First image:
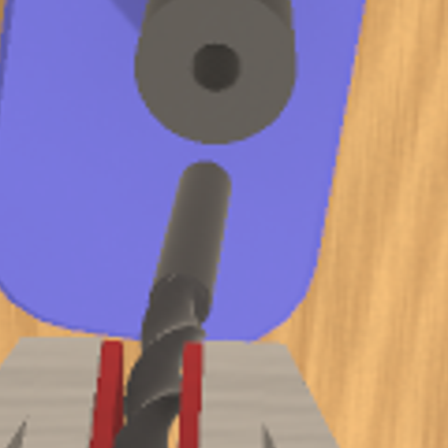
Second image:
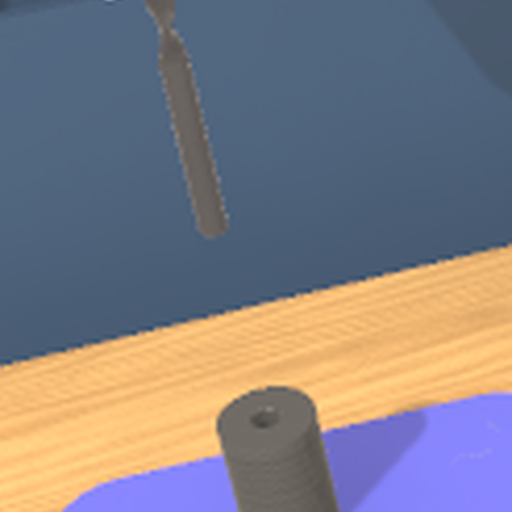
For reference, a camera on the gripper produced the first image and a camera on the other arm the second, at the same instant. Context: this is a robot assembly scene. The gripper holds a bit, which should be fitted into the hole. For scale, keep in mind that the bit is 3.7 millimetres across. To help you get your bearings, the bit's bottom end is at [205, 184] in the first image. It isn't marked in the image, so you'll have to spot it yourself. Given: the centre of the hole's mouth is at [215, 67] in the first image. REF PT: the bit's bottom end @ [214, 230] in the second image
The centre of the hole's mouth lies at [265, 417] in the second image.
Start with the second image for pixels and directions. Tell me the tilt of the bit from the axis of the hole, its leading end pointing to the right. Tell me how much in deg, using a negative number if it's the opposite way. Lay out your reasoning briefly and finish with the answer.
Leading end at [214, 230]
30 mm back along its center line: [162, 14]
If it were straight, that would be at [160, 19]
The difference has a component of 3.1 px to the right
At about 8.47 px/mm, that's 3.1 / 8.47 = 0.4 mm
Its back end leans asin(0.4 / 30) = 1° that way, so its leading end points to the left
Answer: -1
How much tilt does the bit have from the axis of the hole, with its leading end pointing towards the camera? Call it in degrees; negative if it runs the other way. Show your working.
If it were straight, the bit would be seen about 58° from end-on
It's seen about 61° from end-on
Its back end leans 61 - 58 = 3° further from the camera, so its leading end points nearer to the camera
Answer: 3
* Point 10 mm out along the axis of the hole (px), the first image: [213, 99]
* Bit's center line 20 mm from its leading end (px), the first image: [184, 281]
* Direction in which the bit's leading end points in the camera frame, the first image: [0.05, -0.26, 0.96]
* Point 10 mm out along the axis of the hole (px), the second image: [250, 358]
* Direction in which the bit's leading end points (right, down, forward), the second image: [0.10, 0.80, 0.59]
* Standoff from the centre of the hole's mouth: 30.4 mm
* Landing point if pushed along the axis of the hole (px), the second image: [261, 418]
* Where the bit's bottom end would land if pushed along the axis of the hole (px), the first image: [213, 73]
